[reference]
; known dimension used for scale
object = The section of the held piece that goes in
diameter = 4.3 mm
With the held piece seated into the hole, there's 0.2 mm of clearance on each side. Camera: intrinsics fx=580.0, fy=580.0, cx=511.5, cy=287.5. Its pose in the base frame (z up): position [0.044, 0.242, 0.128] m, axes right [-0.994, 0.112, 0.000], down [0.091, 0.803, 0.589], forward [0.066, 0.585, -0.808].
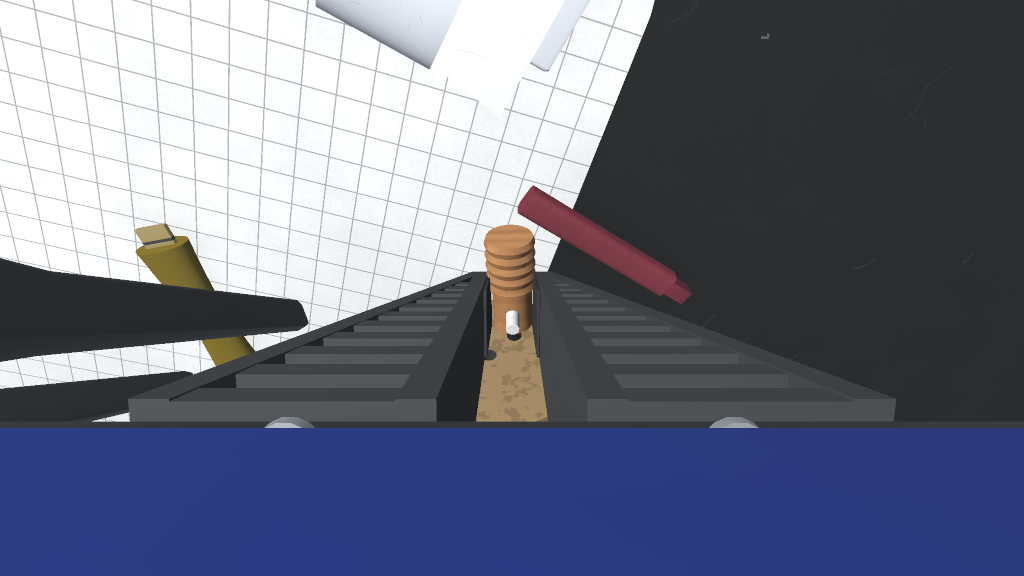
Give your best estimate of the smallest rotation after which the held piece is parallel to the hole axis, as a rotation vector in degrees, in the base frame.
[2, 0, -1]

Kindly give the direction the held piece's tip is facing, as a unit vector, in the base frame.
[0.07, 1.00, -0.03]

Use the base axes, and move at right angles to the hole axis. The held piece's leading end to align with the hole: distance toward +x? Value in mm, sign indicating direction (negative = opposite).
8

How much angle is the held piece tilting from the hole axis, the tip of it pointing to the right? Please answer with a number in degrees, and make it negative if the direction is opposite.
1

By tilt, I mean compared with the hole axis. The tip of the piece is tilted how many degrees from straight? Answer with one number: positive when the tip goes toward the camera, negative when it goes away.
-2°

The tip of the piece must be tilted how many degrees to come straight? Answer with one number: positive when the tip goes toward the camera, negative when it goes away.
+2°

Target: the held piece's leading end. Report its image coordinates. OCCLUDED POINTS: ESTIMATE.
(514, 336)

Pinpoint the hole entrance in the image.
(488, 355)

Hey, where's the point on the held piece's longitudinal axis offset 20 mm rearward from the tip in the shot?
(511, 280)

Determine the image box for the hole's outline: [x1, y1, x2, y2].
[481, 349, 496, 360]

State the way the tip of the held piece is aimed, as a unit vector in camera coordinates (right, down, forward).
[0.04, 0.79, 0.61]

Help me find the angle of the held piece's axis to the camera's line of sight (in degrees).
47

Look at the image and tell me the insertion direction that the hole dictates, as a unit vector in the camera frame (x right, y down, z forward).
[0.02, 0.81, 0.59]

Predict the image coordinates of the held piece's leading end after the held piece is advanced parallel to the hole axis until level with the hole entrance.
(514, 354)
